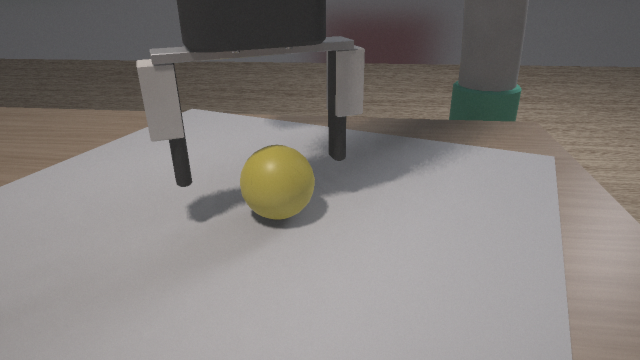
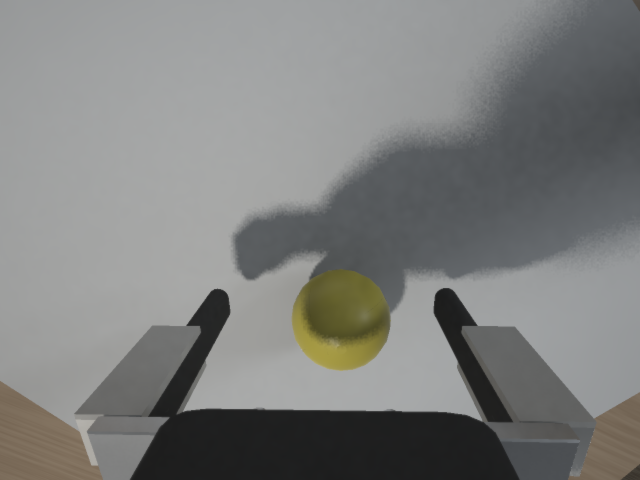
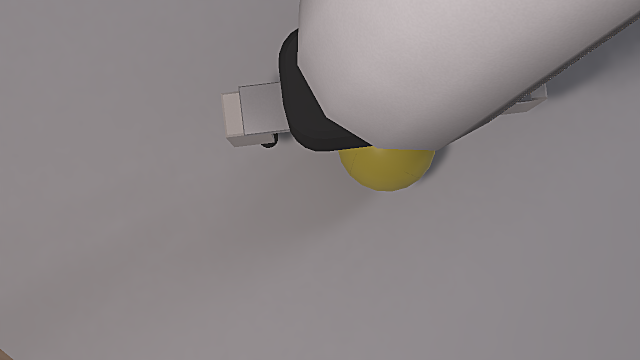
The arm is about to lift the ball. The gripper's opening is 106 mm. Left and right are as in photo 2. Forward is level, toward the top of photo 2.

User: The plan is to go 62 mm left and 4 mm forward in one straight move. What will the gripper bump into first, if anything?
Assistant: The ball
